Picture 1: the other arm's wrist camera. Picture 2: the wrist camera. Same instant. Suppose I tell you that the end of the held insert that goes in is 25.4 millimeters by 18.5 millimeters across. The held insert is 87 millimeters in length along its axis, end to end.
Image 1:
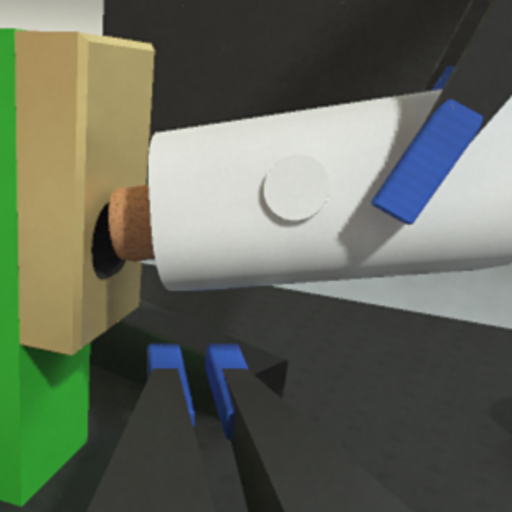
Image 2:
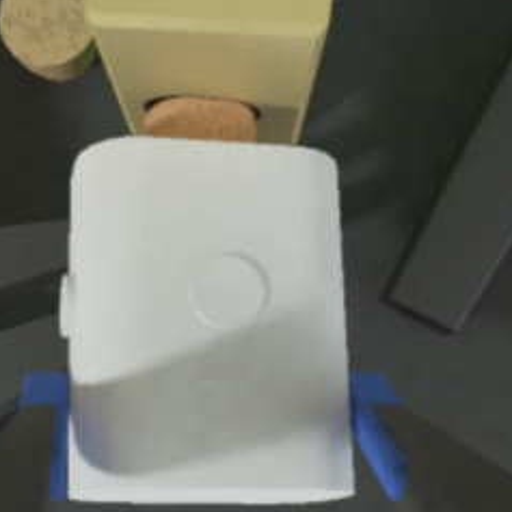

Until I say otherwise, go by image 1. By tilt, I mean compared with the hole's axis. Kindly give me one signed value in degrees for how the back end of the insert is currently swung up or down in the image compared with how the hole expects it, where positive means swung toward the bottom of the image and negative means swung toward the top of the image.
-13°
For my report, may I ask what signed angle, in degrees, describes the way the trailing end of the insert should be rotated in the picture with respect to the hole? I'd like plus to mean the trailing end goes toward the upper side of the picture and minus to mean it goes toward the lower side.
-13°
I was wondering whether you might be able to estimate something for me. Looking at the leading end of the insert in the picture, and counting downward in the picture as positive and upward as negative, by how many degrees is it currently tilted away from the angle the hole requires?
+13°
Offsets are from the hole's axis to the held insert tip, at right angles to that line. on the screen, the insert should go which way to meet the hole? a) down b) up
a
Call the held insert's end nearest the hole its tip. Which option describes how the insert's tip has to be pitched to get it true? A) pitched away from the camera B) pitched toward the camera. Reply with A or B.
A
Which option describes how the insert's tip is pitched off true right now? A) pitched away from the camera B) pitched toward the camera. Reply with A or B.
B
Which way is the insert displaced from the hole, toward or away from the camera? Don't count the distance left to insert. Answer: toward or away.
toward
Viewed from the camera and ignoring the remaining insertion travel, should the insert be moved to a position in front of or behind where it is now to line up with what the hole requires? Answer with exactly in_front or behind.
behind
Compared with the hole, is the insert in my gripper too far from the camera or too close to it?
It's too close to the camera.
